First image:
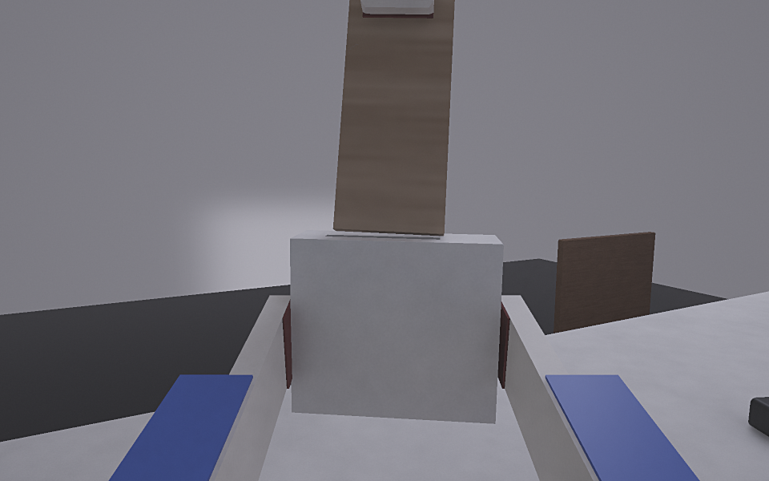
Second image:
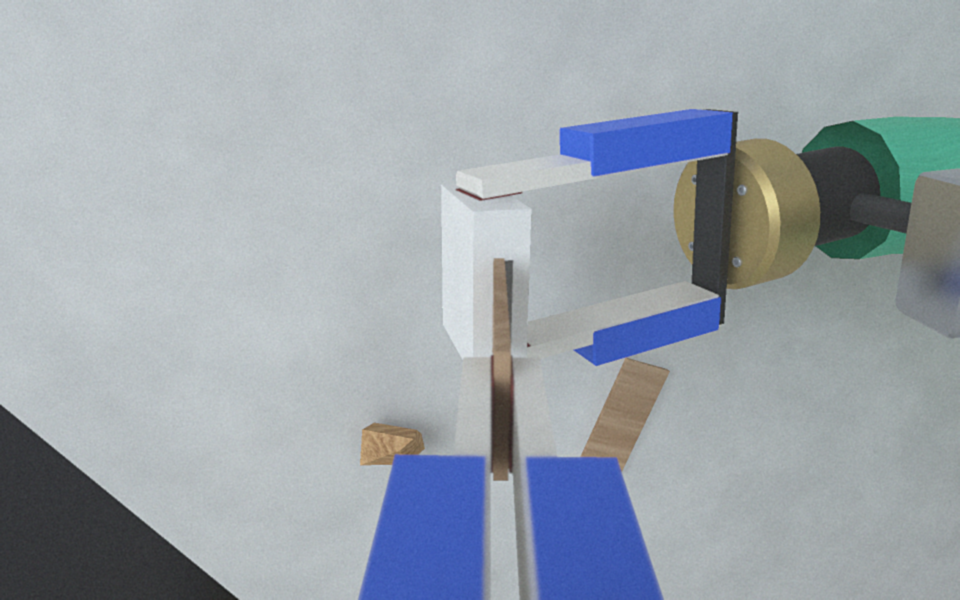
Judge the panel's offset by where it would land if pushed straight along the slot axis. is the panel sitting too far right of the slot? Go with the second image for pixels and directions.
no
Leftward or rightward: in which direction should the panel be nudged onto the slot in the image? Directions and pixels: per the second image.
Rightward
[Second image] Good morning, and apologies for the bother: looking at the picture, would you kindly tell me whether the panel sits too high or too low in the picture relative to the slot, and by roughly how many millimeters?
Too high, by 1.6 mm
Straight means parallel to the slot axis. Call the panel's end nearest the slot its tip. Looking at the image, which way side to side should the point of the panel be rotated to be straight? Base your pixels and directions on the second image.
Left
